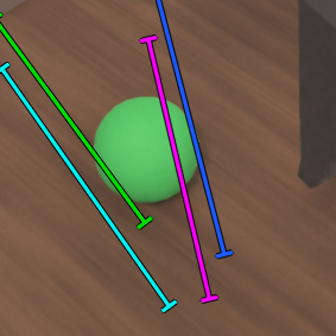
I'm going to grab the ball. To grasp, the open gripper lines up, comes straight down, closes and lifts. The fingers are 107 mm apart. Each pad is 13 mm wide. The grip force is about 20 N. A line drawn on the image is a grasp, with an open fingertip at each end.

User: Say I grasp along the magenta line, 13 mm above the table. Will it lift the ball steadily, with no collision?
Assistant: Yes.
